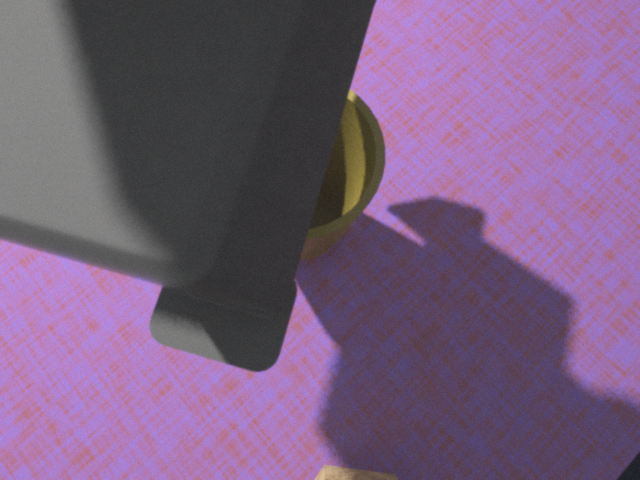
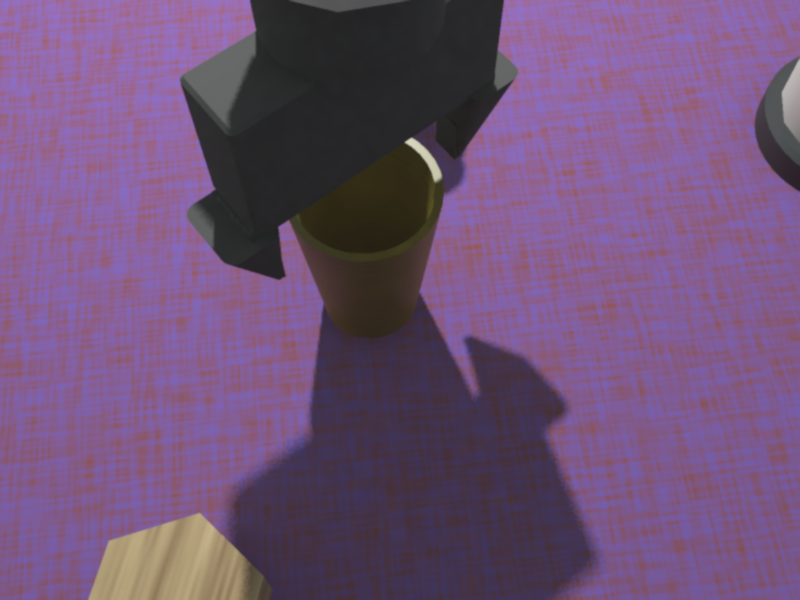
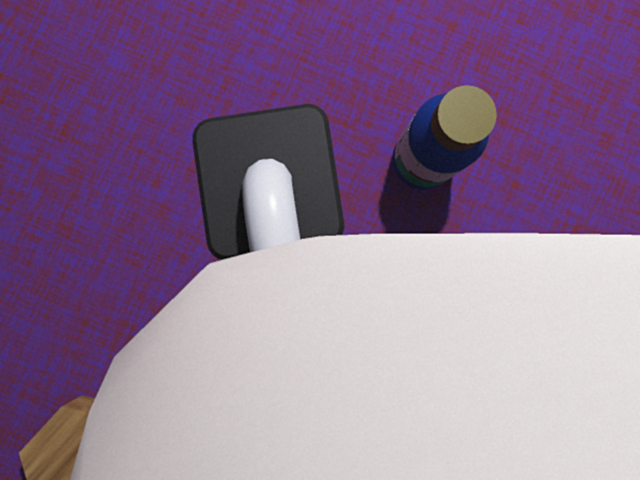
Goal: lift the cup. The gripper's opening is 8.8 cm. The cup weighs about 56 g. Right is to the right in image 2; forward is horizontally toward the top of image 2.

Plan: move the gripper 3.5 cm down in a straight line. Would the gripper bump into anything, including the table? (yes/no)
no
